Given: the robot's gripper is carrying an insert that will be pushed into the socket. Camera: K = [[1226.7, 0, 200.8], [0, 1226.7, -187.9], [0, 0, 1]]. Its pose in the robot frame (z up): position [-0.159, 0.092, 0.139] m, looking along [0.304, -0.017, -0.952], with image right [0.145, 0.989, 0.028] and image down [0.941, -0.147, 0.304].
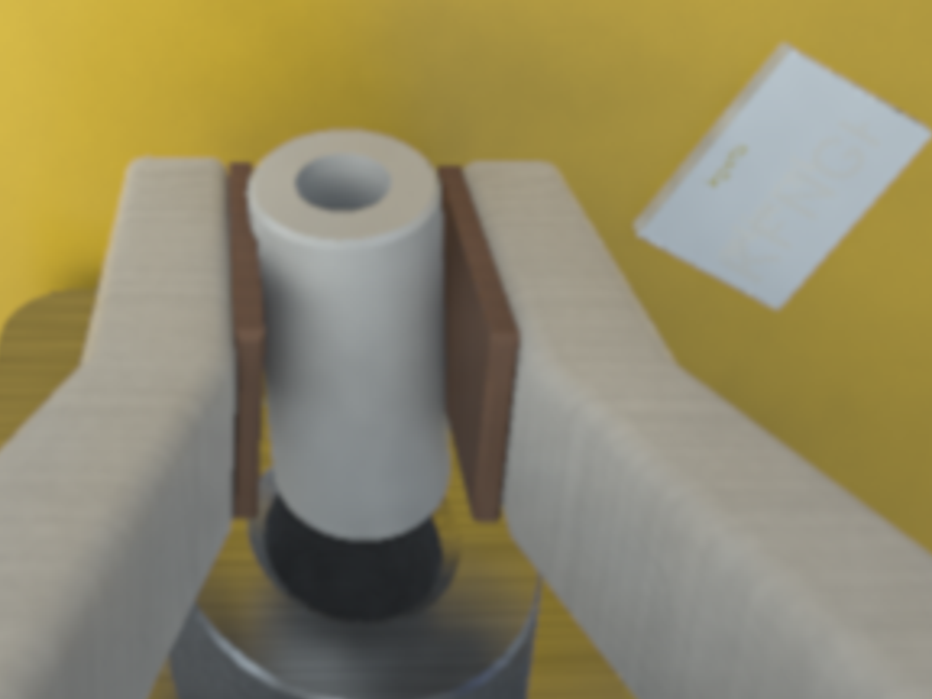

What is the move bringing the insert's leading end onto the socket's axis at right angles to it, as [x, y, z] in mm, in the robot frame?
[0.0, -0.3, 0.1]
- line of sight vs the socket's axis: 43 deg

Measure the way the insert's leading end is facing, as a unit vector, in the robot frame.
[1.00, -0.05, -0.01]

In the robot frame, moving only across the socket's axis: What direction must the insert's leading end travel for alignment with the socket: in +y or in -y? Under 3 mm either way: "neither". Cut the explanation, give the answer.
neither
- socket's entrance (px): (353,526)
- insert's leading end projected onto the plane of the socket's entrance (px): (356,524)
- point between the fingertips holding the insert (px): (339,243)
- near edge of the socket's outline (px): (347,607)
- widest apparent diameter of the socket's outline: 184 px
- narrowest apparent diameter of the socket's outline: 150 px
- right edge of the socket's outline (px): (444,540)

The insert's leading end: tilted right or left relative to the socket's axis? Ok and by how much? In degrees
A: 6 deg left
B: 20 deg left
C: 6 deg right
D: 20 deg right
C

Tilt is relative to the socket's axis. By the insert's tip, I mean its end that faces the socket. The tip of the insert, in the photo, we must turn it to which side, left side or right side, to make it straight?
left

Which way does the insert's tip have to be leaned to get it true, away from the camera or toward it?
Toward

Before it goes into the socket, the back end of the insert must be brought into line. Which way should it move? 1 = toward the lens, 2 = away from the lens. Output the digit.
2
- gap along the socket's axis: 7 mm
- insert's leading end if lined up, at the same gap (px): (357,463)
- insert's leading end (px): (360,462)
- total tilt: 6 deg
